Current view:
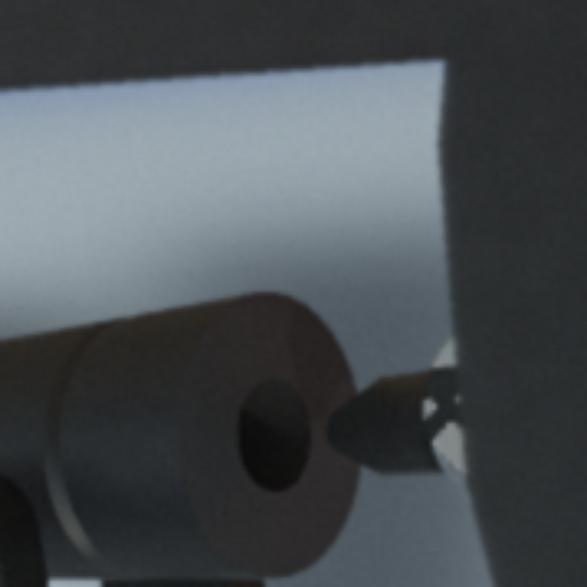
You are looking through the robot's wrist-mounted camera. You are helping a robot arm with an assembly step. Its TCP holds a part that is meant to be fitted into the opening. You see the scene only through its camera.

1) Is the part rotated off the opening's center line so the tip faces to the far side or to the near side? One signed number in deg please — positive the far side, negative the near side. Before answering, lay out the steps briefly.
If it were straight, the part would be seen about 55° from end-on
It's seen about 55° from end-on
Its back end leans 55 - 55 = 0°
Answer: 0
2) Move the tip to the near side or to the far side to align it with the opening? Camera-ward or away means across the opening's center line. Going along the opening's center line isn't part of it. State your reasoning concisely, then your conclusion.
Tip at (340,431), opening at (274,435)
Gap along the axis ≈ 2.1 mm
Pushed straight in, it lands at (312,434)
Its miss has a component of 37.3 px to the far side
Scale that way ≈ 9.63 px/mm
Offset = 37.3 / 9.63 = 3.9 mm
Answer: Near side
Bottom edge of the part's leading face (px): (341,453)
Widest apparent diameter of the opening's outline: 115 px
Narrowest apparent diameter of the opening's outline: 73 px
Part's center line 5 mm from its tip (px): (410,425)
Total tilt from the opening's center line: 0 deg
